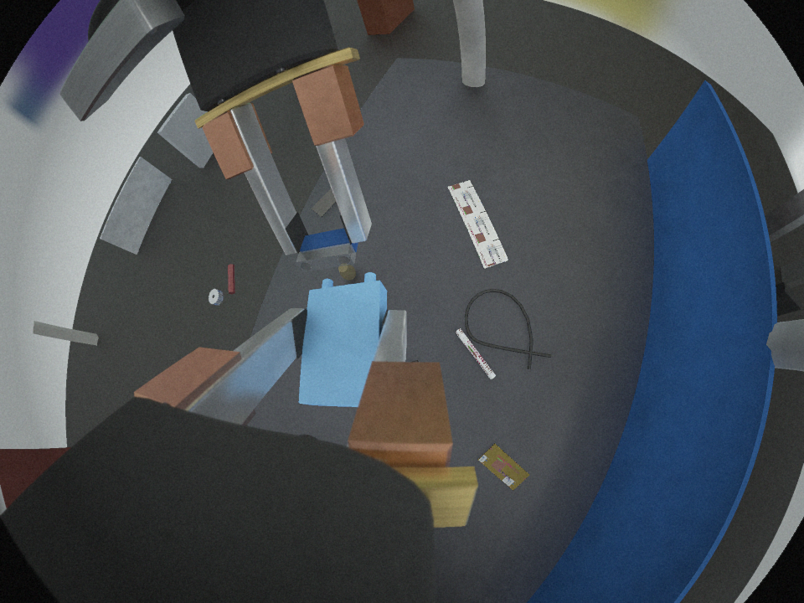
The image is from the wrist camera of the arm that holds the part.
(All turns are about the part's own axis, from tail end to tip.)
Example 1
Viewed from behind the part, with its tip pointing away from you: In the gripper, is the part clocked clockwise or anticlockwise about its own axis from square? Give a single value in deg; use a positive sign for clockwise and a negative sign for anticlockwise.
-12

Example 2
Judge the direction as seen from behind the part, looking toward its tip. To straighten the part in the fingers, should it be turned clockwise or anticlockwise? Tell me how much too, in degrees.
12° clockwise
